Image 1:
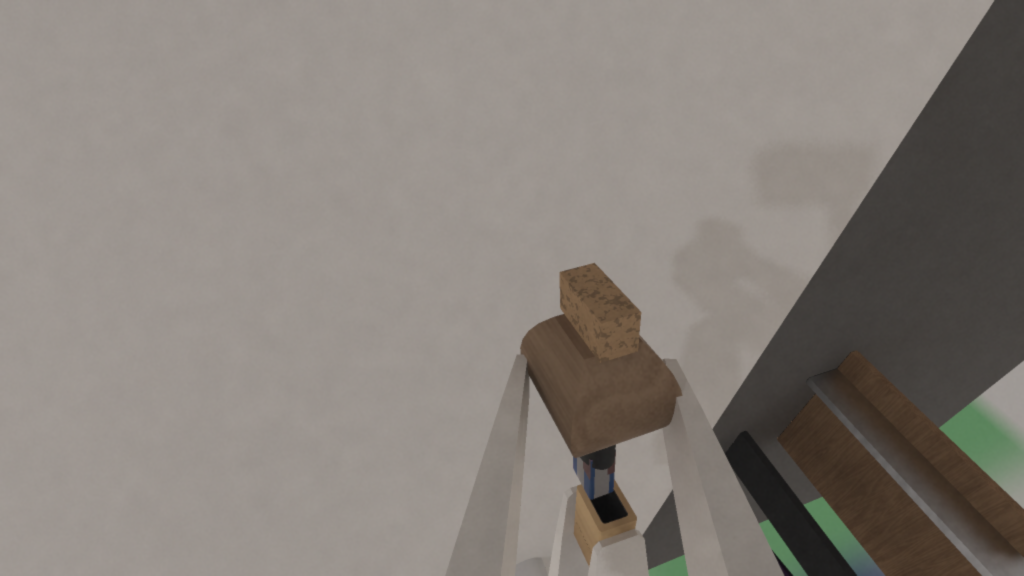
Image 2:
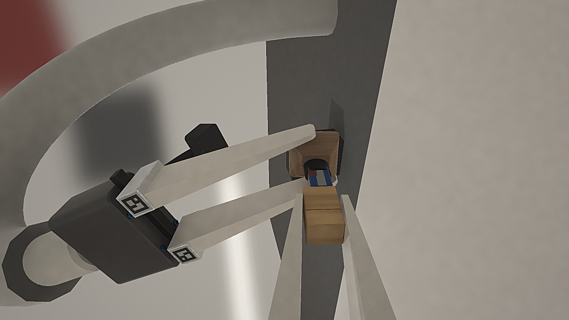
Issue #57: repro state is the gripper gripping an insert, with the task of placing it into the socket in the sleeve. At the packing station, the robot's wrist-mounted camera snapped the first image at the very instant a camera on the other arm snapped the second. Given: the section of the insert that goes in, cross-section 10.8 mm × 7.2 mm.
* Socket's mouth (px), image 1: (606, 502)
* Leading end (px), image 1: (592, 480)
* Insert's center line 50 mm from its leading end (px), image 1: (596, 342)
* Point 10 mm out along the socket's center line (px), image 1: (608, 479)
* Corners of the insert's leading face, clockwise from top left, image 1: (573, 469), (595, 461), (613, 491), (589, 500)
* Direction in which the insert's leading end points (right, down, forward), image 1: [0.09, 0.82, 0.57]
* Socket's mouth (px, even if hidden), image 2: (318, 196)
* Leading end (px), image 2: (321, 191)
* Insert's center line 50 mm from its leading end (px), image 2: (311, 146)
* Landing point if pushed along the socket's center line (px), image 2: (323, 201)
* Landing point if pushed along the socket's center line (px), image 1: (591, 497)
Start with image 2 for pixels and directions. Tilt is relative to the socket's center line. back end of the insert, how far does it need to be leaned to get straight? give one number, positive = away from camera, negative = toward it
-3°
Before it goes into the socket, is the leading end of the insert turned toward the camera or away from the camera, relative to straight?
toward
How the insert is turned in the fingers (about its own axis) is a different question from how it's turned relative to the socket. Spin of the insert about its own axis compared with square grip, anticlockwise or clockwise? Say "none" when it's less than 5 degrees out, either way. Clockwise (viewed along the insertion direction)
Anticlockwise
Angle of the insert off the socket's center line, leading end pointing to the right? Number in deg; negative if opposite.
+1
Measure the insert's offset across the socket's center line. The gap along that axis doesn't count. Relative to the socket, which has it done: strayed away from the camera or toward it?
away
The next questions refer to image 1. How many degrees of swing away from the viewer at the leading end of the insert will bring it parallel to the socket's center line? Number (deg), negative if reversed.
-2
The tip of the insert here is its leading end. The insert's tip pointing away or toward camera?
away
